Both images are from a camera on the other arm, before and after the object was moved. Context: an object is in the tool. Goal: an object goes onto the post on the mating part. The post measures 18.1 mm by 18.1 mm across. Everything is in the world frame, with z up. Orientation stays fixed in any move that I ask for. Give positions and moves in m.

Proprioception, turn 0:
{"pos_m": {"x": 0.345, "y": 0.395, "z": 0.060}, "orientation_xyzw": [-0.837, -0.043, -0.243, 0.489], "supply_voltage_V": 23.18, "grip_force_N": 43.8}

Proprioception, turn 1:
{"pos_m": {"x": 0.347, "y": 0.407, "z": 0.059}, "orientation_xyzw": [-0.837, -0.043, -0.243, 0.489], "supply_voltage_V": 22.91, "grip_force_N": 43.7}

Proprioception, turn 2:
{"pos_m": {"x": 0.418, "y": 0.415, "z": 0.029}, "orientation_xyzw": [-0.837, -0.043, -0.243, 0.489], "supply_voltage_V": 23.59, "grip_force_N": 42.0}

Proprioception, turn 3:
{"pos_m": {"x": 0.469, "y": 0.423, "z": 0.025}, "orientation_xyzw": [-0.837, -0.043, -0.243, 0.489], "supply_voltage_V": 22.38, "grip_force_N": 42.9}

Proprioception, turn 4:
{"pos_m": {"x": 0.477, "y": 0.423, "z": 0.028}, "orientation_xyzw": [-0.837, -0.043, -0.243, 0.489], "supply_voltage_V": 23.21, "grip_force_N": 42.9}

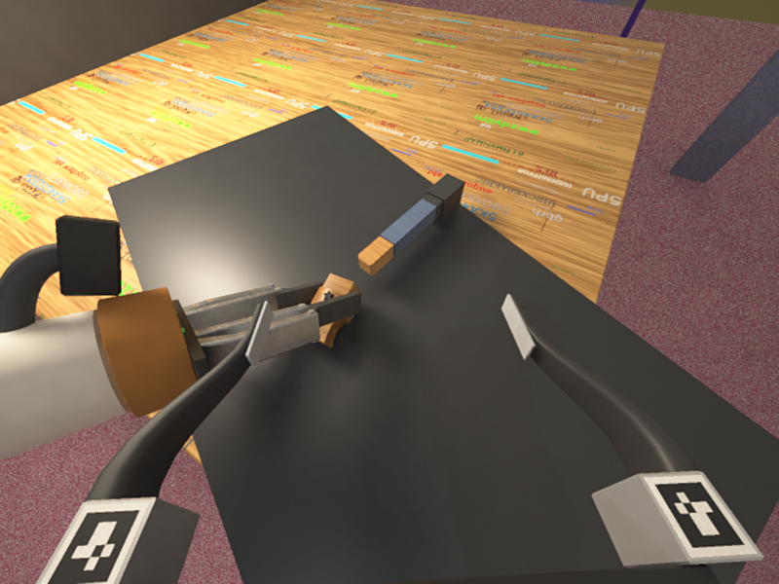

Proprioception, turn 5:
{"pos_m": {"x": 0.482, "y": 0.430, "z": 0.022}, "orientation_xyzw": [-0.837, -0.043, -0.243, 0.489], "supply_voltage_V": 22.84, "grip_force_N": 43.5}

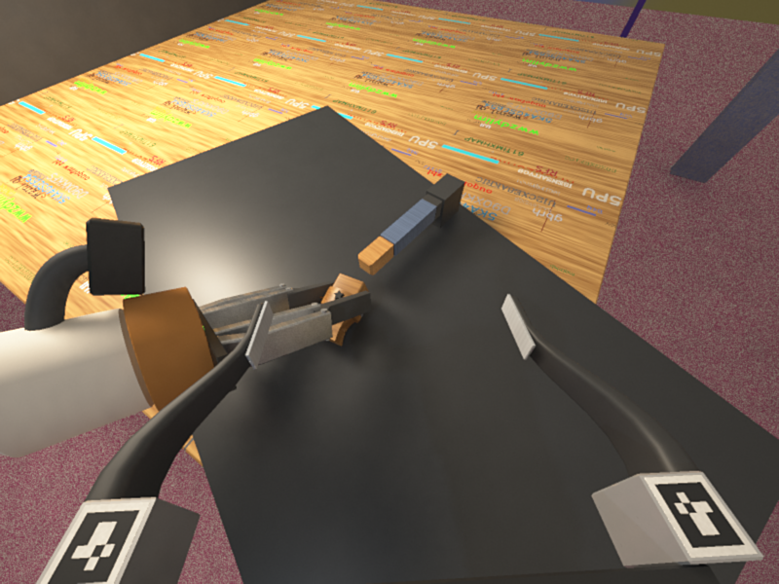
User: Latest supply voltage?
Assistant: 22.84 V

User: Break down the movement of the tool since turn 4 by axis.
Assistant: {"x": 0.005, "y": 0.007, "z": -0.006}
